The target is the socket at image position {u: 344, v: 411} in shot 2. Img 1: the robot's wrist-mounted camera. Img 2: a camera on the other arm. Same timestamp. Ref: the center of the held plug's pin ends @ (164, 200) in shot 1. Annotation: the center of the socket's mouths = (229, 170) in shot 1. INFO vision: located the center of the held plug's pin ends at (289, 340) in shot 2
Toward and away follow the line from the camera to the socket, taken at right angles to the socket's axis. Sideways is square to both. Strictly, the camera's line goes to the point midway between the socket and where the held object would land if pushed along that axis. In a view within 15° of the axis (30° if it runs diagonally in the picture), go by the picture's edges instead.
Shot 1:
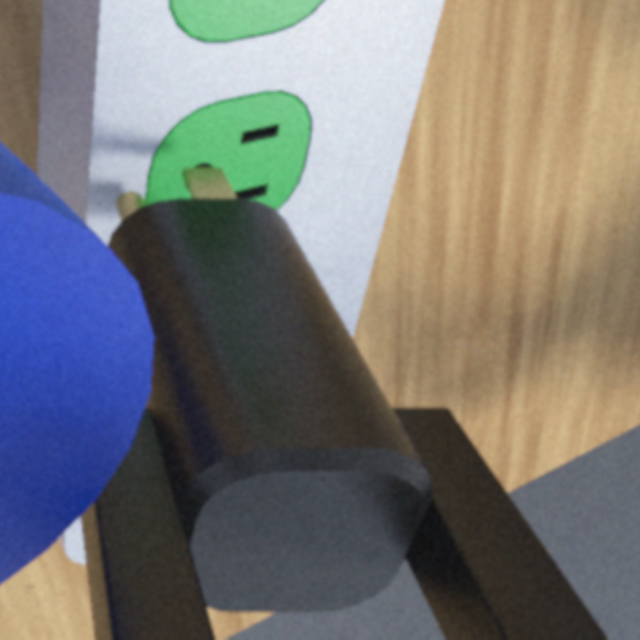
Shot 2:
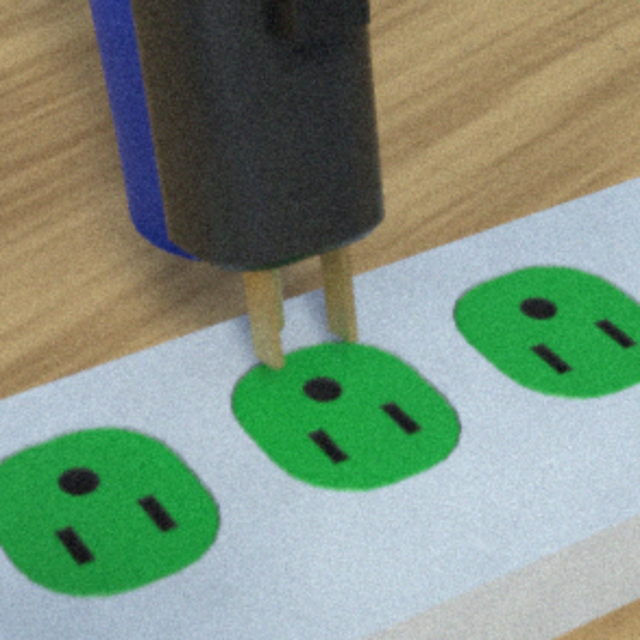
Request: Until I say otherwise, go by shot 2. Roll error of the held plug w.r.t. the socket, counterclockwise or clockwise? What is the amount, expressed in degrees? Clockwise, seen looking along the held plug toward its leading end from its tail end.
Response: 2.3° clockwise
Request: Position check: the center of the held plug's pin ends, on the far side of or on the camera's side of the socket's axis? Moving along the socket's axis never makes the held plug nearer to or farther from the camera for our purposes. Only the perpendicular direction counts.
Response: far side
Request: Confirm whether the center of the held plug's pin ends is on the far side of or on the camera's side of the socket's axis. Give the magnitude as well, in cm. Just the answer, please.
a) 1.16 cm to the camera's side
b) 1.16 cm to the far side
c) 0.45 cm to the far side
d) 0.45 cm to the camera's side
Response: b
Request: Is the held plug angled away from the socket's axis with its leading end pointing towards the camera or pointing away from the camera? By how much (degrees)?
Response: 13.8° towards
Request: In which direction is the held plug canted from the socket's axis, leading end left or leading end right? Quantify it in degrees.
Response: 10.7° right
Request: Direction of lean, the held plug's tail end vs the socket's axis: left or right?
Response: left
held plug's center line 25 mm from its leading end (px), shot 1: (205, 306)
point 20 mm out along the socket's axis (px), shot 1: (304, 239)
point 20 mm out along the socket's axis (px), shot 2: (356, 300)
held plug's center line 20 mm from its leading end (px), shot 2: (273, 212)
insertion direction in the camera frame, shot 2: [-0.01, 0.69, 0.72]
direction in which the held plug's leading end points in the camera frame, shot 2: [0.15, 0.84, 0.52]
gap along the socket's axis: 0.33 cm
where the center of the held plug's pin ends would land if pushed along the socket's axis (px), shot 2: (288, 358)
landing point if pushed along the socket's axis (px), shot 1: (153, 189)
